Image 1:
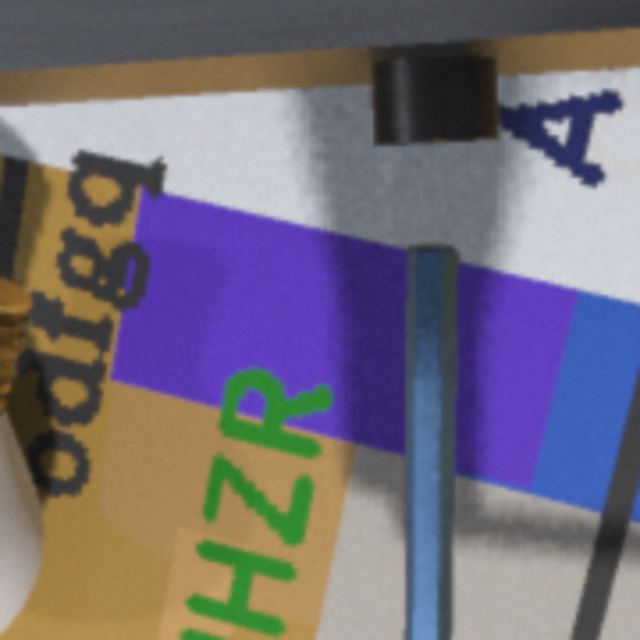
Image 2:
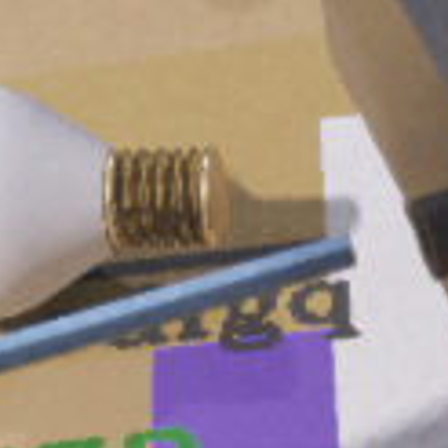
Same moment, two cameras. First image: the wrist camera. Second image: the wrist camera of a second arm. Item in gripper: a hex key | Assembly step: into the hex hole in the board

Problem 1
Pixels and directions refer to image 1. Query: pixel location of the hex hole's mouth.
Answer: (436, 142)

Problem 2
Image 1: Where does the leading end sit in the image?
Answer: (432, 246)

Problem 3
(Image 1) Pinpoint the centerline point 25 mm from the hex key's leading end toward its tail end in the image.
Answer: (428, 609)

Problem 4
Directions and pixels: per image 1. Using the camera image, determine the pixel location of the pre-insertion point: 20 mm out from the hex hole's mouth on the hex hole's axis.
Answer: (449, 447)

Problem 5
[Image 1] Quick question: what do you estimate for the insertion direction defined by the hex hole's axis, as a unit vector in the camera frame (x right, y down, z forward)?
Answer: [-0.05, -0.98, -0.18]

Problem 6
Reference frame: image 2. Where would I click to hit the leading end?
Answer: (353, 249)

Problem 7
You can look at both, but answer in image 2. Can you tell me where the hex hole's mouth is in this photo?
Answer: (424, 240)

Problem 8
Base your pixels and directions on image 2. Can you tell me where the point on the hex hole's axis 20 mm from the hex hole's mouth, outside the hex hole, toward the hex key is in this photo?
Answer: (212, 304)

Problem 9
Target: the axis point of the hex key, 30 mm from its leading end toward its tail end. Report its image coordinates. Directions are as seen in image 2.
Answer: (24, 348)

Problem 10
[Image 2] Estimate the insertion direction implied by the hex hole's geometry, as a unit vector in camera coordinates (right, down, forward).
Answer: [0.91, -0.28, 0.31]

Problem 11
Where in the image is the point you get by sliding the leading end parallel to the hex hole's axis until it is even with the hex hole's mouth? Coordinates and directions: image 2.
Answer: (421, 229)

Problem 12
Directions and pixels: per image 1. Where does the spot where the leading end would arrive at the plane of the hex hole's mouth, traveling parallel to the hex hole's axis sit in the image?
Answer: (427, 142)

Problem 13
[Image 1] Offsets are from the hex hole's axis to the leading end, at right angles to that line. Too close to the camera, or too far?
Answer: Too close.

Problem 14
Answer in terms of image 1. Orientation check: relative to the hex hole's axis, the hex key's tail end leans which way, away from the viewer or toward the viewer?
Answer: away

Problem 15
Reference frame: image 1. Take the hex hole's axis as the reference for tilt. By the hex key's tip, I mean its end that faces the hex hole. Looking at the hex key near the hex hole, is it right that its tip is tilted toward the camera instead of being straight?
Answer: Yes

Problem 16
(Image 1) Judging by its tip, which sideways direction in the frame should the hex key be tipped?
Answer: Left

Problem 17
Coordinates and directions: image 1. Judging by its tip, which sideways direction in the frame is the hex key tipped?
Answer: Right

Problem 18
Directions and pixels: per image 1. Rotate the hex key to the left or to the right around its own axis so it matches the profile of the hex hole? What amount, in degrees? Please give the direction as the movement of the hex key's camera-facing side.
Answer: Hard to tell from this view: probably between 10° left and 22° right. A closer look or another angle would help.
